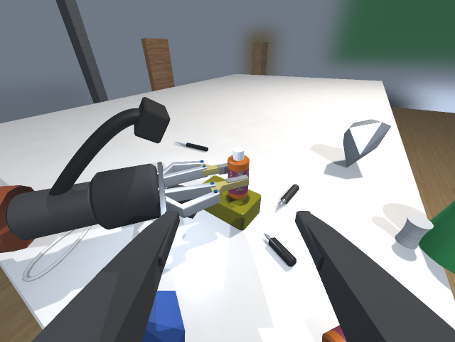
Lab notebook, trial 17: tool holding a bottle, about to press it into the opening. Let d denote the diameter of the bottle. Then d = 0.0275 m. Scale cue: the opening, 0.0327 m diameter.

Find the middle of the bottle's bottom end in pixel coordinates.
(238,193)

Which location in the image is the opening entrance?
(237,197)

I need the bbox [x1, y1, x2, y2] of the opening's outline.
[226, 190, 249, 205]

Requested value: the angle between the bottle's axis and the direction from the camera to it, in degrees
51

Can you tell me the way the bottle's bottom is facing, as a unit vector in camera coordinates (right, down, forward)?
[0.02, 0.85, 0.53]

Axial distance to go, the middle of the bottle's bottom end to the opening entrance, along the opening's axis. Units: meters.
0.0064 m

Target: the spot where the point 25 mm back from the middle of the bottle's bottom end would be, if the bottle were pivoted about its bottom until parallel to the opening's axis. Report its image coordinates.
(238,178)

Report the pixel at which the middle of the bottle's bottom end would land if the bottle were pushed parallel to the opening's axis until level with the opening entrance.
(237,197)
